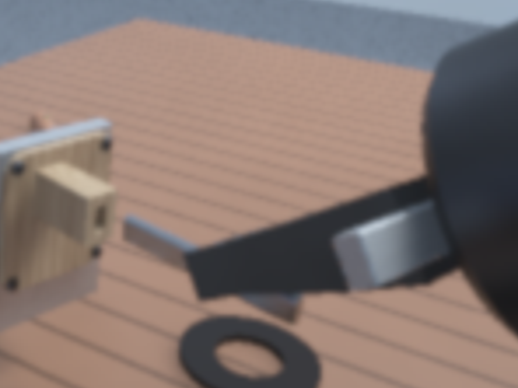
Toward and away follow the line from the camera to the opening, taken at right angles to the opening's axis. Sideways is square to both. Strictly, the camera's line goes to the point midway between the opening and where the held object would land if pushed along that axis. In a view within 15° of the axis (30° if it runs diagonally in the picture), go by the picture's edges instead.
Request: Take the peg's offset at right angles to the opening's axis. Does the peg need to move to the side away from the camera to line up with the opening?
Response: Yes
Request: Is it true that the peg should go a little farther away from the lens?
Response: Yes
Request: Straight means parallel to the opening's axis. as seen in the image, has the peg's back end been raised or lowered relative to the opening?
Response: it's been raised.
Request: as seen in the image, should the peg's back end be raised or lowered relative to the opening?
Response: it should be lowered.
